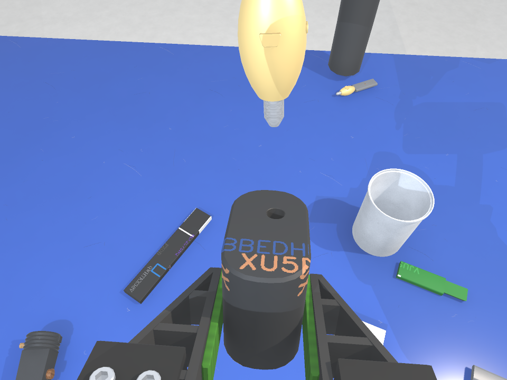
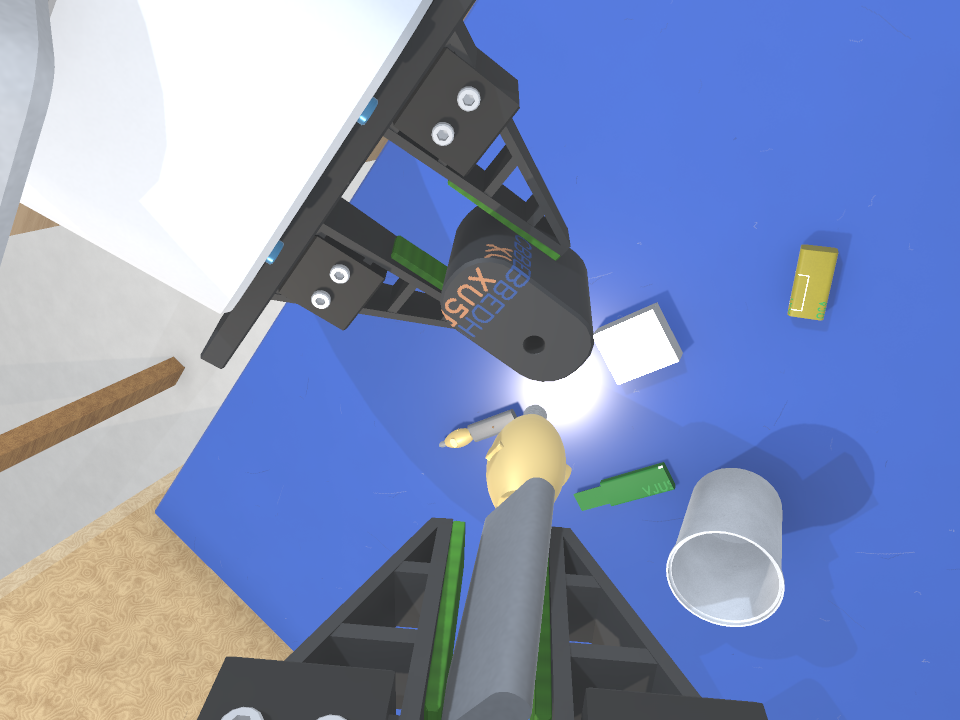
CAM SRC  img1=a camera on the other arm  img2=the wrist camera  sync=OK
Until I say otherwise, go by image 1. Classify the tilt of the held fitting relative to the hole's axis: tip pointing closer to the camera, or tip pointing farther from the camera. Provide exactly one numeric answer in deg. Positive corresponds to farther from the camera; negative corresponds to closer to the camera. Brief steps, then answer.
Tip at (274, 124)
20 mm back along its center line: (271, 24)
If it were straight, that would be at (280, 20)
The difference has a component of 2.8 px closer to the camera
At about 0.9 px/mm, that's 2.8 / 0.9 = 3.1 mm
Its rear end leans asin(3.1 / 20) = 9° that way, so its tip points farther from the camera
Answer: 9
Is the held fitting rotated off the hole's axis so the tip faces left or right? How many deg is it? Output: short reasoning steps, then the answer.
Tip at (274, 124)
20 mm back along its center line: (271, 24)
If it were straight, that would be at (280, 20)
The difference has a component of 7.6 px left
At about 5.66 px/mm, that's 7.6 / 5.66 = 1.3 mm
Its rear end leans asin(1.3 / 20) = 4° that way, so its tip points right
Answer: Right, 4 deg
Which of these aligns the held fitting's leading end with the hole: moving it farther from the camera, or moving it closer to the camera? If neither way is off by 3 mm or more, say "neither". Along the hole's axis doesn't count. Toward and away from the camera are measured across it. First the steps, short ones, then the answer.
Image 1: tip at (274, 124), hole at (275, 213)
Image 2: tip at (536, 409), hole at (534, 345)
Let g be the gap along the axis, d the offset away from image 1's camera, and s the offset to the right in image 1
s ≈ -1.5 mm
In image 1 it looks 18.4 mm out along the axis: 0.81 g + 0.58 d + 0.01 s = 18.4
In image 2 it looks 0.6 mm across the axis (right is positive): 0.78 d - 0.63 s = 0.6
Solving: g = 23.1 mm, d = -0.4 mm
Answer: neither
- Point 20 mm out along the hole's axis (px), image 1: (280, 136)
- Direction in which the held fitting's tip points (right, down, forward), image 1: [0.06, 0.76, 0.65]
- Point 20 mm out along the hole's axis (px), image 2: (532, 405)
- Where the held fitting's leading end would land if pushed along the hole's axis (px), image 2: (537, 339)
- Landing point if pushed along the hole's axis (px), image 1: (269, 213)
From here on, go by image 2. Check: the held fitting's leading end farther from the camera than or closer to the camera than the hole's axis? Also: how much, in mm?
Closer, 1.4 mm
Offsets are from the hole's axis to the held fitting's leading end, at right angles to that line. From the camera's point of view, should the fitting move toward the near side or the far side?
Toward the far side.
